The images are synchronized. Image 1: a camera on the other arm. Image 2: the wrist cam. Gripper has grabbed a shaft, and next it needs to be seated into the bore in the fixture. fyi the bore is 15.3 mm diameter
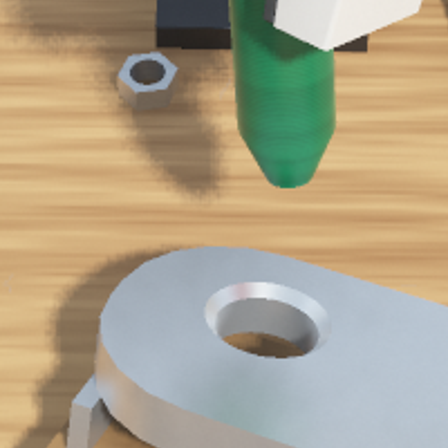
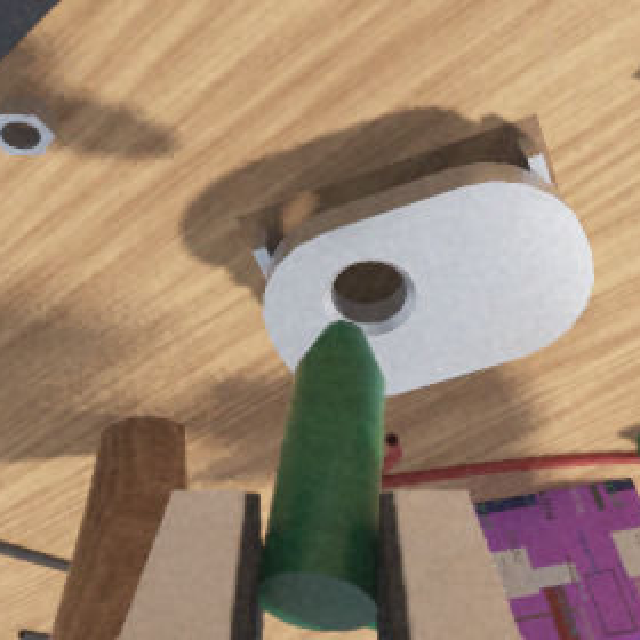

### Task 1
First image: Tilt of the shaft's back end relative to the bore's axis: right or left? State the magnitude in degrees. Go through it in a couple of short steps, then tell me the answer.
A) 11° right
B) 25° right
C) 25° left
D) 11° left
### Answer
Leading end at (289, 175)
20 mm back along its center line: (283, 53)
If it were straight, that would be at (311, 51)
The difference has a component of 27.2 px left
At about 7.15 px/mm, that's 27.2 / 7.15 = 3.8 mm
Its back end leans asin(3.8 / 20) = 11° that way, so its leading end points right
Final answer: D

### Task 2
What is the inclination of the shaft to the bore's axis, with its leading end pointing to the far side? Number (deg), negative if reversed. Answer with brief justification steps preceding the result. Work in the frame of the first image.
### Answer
If it were straight, the shaft would be seen about 61° from end-on
It's seen about 58° from end-on
Its back end leans 61 - 58 = 3° to the near side, so its leading end points to the far side
Final answer: 3

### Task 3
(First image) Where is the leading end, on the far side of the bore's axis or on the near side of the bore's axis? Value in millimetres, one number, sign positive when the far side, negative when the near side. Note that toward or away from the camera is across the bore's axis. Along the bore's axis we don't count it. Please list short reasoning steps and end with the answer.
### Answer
The first image: leading end at (289, 175), bore at (268, 318)
The second image: leading end at (344, 334), bore at (369, 298)
Let g be the gap along the axis, d the offset away from the first image's camera, and s the offset to the right in the first image
s ≈ -0.5 mm
In the first image it looks 20.7 mm out along the axis: 0.83 g + 0.56 d = 20.7
In the second image it looks 5.3 mm out along the axis: 0.63 g - 0.69 d - 0.36 s = 5.3
Solving: g = 18.5 mm, d = 9.5 mm
Final answer: 9.5
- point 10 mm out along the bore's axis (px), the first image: (278, 260)
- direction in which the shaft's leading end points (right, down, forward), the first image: [0.05, 0.89, 0.45]
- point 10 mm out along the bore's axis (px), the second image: (373, 334)
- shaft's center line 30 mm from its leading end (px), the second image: (323, 530)
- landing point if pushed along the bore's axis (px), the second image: (340, 266)
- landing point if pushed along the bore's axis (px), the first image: (271, 282)

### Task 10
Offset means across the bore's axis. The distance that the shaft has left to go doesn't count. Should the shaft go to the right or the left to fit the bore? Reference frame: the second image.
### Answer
It should go to the right.

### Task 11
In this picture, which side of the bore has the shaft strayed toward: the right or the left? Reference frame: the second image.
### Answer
It has strayed toward the left.
